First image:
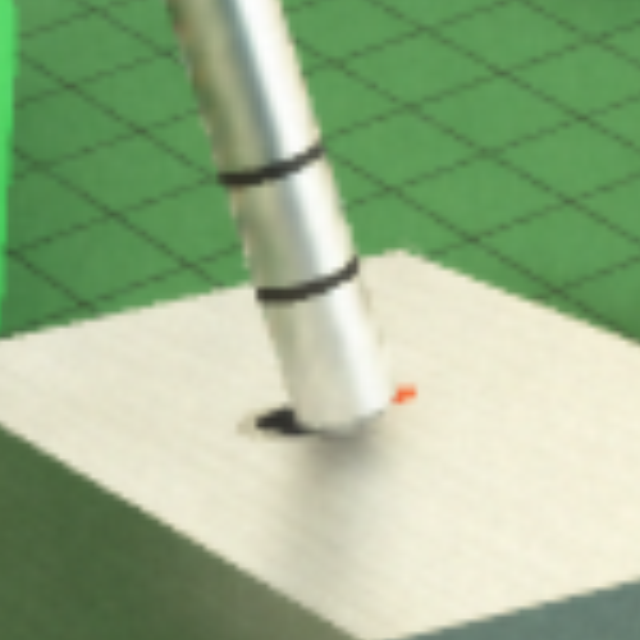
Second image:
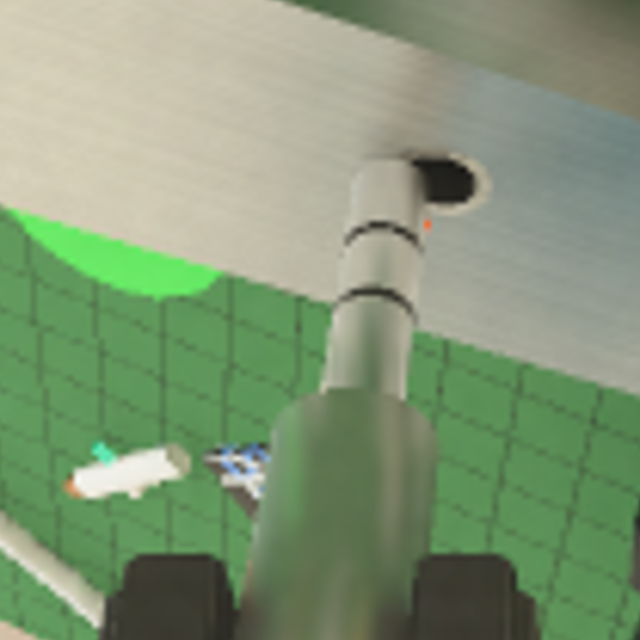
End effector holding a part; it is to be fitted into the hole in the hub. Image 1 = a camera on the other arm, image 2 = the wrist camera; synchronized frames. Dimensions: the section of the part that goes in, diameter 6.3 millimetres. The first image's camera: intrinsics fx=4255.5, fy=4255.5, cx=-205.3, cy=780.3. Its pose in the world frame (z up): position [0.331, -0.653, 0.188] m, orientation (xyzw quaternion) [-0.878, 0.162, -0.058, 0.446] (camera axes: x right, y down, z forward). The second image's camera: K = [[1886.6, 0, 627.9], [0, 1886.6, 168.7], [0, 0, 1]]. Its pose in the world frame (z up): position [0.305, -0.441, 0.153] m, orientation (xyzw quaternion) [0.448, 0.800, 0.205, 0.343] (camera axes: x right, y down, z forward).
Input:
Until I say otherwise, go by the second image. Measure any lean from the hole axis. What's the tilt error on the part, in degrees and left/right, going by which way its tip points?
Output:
3° left
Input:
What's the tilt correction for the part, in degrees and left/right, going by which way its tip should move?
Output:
3° right
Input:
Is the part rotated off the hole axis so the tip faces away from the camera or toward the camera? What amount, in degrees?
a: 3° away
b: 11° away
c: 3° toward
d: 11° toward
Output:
b
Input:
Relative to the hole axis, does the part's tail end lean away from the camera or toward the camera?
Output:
Toward
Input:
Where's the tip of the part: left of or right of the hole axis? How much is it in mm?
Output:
3.9 mm left
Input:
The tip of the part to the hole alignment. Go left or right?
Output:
Right
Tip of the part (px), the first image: (350, 419)
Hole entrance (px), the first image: (309, 418)
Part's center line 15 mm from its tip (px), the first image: (280, 189)
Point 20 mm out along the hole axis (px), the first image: (276, 97)
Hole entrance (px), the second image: (439, 180)
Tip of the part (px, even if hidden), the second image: (393, 179)
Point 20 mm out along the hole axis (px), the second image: (399, 374)
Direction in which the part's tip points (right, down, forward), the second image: [0.00, -0.64, 0.76]
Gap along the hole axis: 0.6 mm
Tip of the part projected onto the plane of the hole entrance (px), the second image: (394, 174)
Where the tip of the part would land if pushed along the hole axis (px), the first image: (351, 427)
